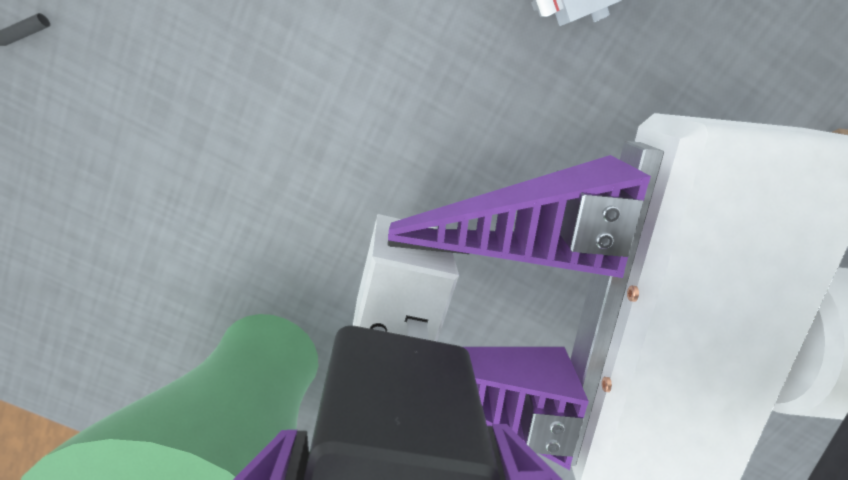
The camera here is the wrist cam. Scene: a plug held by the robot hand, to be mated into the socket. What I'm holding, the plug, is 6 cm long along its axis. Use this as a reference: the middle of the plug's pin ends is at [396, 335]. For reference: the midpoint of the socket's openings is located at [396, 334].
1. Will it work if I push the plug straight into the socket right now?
Yes. It's lined up and straight, so guide it straight in.

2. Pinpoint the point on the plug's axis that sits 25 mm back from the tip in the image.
[396, 388]

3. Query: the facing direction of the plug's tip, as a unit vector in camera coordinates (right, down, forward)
[-0.06, -0.38, 0.92]

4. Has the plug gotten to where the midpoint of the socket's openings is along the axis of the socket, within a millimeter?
yes

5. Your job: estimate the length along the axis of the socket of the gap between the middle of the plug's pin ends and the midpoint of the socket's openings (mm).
0.2

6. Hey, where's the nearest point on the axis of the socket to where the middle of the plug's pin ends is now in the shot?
[396, 334]

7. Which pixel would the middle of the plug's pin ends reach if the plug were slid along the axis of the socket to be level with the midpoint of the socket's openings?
[396, 335]
